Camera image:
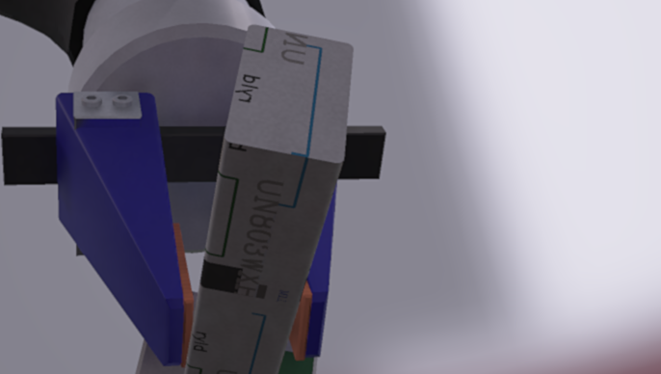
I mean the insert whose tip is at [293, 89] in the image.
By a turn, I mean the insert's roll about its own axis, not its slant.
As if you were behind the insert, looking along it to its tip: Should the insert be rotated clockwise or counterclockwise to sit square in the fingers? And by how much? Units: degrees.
15.1 degrees clockwise
